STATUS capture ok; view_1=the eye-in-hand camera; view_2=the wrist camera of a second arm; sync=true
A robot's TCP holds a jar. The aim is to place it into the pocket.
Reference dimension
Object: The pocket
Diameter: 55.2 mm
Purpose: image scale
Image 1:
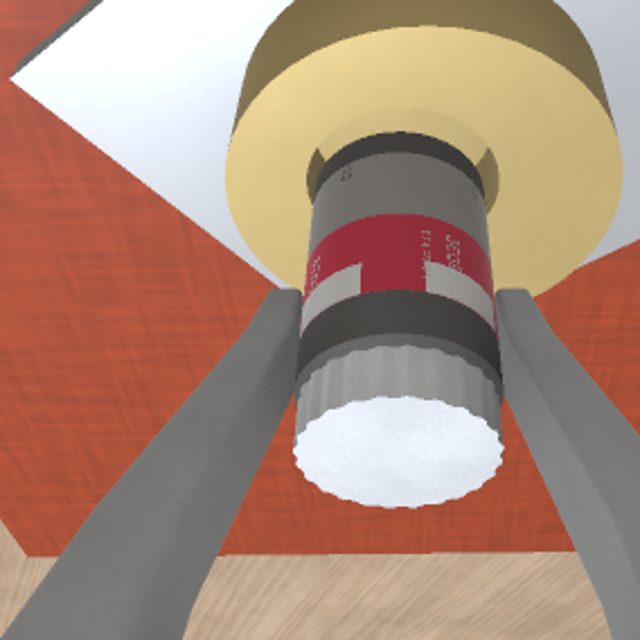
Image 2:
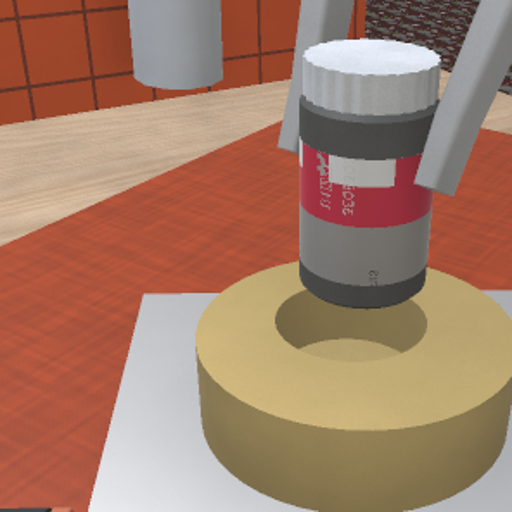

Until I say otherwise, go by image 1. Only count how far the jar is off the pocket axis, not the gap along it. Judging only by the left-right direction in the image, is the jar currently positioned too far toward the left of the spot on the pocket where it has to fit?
Yes
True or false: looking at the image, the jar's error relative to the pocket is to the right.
False
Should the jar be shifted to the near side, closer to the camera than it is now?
No
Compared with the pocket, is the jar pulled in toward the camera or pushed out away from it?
Pulled in
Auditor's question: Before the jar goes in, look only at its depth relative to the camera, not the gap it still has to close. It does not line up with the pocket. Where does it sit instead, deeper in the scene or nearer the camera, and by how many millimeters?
Nearer the camera, 8.3 mm
